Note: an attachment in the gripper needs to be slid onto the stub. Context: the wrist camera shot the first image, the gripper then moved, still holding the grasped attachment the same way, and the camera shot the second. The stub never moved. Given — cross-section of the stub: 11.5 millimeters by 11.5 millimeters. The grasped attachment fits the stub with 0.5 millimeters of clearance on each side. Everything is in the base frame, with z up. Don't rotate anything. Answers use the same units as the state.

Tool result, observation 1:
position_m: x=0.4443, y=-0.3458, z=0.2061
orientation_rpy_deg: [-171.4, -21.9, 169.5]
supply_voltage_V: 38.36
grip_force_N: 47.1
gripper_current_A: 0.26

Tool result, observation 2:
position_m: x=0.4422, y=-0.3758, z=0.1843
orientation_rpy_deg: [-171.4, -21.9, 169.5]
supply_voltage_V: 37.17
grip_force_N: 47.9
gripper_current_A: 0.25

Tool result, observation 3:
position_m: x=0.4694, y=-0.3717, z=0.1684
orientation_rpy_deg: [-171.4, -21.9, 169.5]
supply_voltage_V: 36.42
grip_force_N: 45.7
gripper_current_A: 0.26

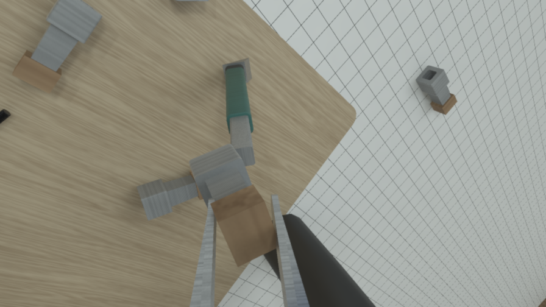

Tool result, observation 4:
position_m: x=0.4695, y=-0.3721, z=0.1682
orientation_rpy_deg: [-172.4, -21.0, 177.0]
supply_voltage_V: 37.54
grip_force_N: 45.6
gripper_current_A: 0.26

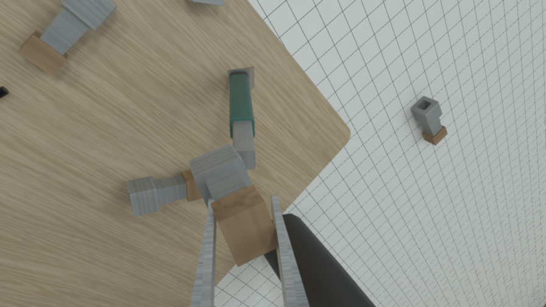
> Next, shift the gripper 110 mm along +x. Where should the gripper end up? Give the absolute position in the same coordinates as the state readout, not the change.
x=0.5795, y=-0.3721, z=0.1682
